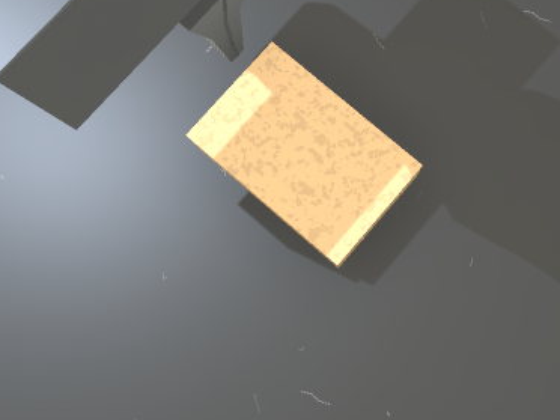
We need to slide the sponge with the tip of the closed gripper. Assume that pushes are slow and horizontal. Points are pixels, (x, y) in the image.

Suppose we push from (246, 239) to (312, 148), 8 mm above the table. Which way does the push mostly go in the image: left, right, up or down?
up

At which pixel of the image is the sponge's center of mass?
(305, 156)

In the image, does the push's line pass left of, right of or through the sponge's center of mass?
Through it

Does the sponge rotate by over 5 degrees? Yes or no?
No
